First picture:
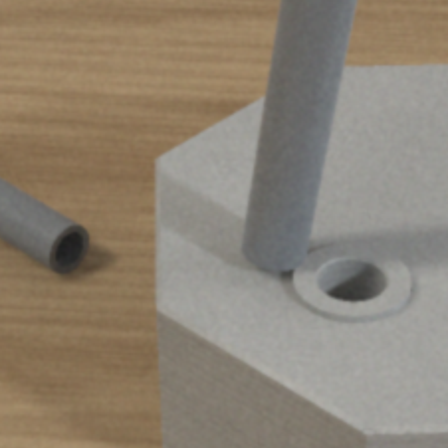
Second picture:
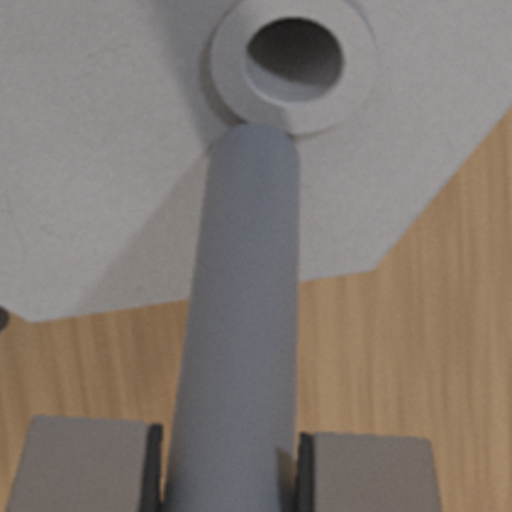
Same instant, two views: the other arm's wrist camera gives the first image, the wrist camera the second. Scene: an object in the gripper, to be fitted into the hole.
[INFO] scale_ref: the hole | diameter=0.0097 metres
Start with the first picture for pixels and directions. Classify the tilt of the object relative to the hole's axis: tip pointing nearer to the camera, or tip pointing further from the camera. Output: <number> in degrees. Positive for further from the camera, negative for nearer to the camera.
0.4

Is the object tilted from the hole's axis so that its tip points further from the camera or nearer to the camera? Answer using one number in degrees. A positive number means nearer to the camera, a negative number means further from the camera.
-0.4

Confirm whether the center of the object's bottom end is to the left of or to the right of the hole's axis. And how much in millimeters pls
11.1 mm left

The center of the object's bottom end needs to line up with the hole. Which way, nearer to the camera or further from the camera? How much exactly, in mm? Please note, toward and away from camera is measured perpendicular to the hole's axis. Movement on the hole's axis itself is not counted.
5.0 mm nearer

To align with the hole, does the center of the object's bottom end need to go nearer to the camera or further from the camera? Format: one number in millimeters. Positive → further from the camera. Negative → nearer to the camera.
-5.0

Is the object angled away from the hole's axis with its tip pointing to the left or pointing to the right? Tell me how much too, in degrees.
7.5° left

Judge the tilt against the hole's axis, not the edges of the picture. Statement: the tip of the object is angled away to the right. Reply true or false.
false

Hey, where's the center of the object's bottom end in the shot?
[273, 250]

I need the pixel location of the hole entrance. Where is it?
[352, 278]

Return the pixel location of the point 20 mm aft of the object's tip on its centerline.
[295, 129]

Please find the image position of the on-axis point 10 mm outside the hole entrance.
[355, 219]

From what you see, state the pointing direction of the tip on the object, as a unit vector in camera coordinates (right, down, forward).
[-0.14, 0.71, 0.69]

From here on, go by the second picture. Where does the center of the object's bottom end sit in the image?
[254, 165]

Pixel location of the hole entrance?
[293, 61]

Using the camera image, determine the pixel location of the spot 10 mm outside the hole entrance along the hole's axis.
[292, 113]

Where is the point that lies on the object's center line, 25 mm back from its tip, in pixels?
[245, 287]

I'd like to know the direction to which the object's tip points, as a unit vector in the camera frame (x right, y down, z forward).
[0.04, -0.29, 0.96]

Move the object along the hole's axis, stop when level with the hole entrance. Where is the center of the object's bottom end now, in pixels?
[254, 161]

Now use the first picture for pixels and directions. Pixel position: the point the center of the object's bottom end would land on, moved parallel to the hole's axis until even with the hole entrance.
[273, 254]

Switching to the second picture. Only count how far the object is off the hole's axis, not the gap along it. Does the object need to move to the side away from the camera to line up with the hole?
No

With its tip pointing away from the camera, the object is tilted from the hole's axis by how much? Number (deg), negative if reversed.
7.5

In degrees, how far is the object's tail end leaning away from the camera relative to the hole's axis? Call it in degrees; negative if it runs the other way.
-7.5
